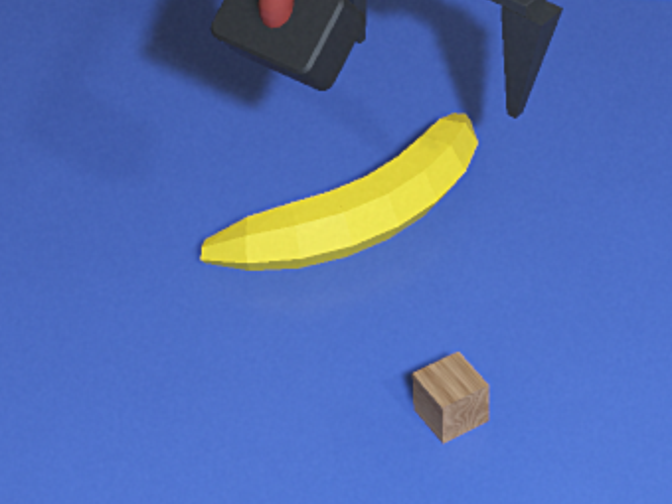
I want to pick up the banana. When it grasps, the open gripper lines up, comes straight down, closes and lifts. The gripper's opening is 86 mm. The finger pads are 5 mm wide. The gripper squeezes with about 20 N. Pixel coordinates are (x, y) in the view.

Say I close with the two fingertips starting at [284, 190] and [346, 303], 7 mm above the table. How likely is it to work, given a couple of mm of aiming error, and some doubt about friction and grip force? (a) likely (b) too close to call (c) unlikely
a
